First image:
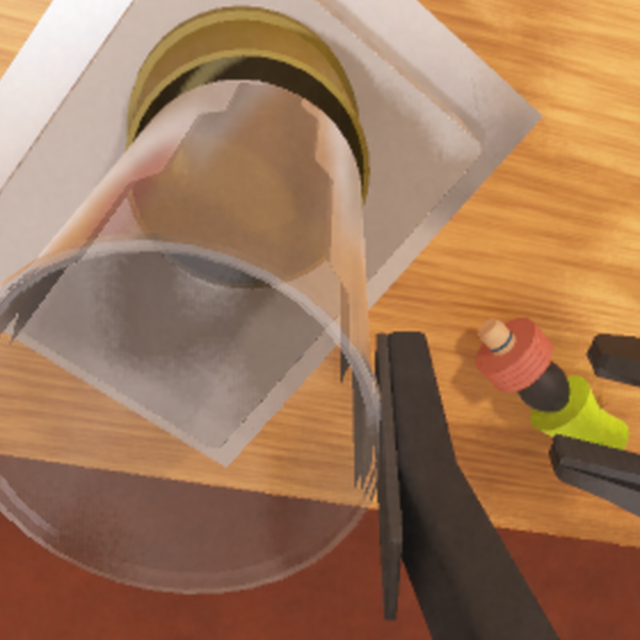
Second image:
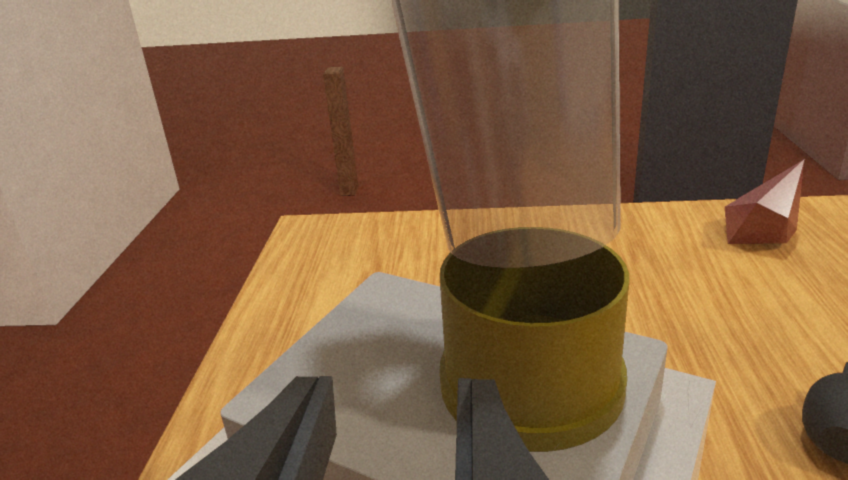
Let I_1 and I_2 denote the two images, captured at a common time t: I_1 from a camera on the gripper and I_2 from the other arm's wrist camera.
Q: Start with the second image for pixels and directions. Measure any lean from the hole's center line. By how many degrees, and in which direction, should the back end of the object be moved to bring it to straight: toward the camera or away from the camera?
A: 7°, toward the camera
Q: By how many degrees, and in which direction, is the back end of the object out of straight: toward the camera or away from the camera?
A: 7°, away from the camera
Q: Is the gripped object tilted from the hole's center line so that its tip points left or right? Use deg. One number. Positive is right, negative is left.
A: 7
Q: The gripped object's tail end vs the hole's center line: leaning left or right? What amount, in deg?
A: Left, 7 degrees
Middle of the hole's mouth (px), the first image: (248,175)
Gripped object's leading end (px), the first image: (246,195)
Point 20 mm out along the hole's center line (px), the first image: (250,206)
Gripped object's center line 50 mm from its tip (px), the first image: (207,314)
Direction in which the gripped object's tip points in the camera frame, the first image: [0.06, -0.55, 0.83]
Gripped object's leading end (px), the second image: (531,231)
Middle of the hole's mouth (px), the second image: (532,270)
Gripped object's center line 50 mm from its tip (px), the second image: (509,48)
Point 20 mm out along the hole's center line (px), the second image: (533,208)
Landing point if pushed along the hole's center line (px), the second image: (531,269)
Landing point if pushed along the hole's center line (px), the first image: (244,176)
